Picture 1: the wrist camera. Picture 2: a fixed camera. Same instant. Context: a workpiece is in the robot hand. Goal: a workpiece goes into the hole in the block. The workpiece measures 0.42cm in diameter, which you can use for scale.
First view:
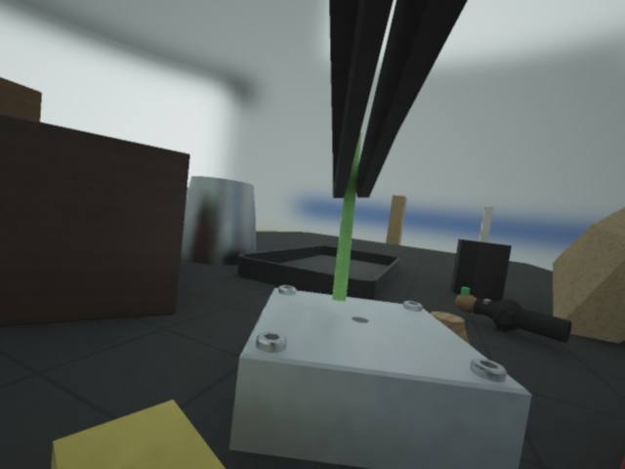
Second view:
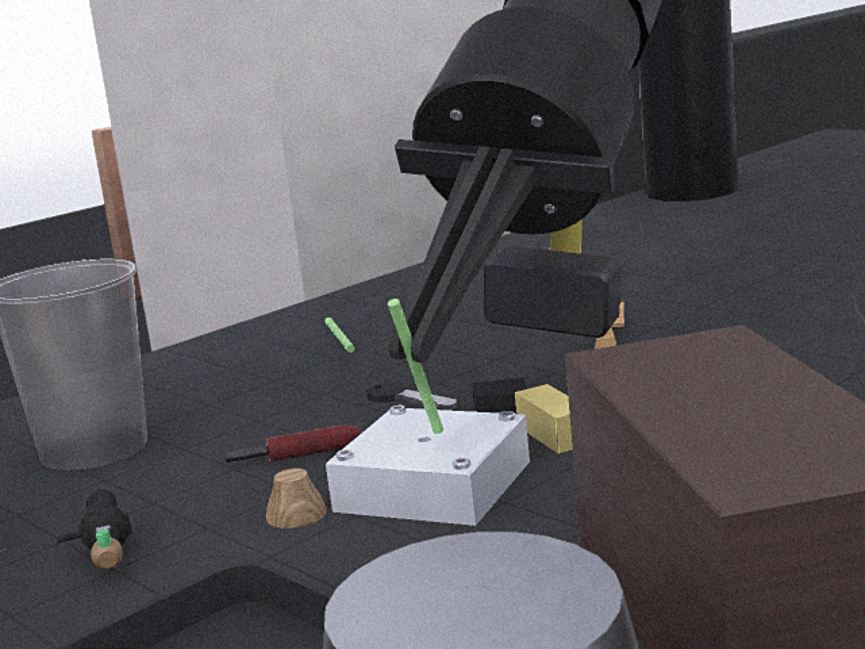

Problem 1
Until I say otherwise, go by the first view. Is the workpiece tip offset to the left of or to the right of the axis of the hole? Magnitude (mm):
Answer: 7.0 mm left
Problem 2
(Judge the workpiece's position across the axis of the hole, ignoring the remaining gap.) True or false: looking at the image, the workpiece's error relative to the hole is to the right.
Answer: False
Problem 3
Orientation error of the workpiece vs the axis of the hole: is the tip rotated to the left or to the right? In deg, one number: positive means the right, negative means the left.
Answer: +2.5
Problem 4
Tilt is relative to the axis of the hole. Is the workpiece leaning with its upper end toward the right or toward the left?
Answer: Its upper end is leaning toward the left.
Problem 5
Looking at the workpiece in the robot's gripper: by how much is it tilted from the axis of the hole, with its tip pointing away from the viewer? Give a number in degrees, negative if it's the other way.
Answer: -20.7
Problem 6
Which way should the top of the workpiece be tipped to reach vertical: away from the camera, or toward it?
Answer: toward
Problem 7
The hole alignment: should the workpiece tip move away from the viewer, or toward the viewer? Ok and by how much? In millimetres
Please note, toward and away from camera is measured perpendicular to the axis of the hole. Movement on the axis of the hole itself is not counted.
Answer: 0.1 mm toward
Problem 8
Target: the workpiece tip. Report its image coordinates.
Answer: (338, 300)
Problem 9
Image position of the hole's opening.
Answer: (360, 319)
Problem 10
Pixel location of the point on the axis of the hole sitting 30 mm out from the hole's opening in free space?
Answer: (373, 220)
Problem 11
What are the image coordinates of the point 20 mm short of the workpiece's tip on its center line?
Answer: (345, 238)
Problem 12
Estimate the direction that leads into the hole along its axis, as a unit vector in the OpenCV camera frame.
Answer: [-0.12, 0.99, 0.07]
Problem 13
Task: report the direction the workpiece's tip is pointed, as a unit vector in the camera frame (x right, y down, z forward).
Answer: [-0.14, 0.95, -0.29]
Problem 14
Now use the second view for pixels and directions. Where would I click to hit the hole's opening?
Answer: (424, 439)
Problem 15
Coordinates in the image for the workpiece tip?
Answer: (438, 430)
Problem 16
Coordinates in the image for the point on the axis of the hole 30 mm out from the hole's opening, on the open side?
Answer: (415, 364)
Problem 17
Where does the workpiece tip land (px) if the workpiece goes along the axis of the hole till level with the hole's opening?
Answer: (439, 442)
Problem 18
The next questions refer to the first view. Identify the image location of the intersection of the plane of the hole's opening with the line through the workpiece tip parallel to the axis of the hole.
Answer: (336, 315)
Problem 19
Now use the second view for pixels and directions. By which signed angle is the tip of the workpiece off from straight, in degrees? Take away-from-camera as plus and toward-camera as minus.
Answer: +18.3°
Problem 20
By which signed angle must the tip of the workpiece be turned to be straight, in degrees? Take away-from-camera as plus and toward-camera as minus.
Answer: -18.3°
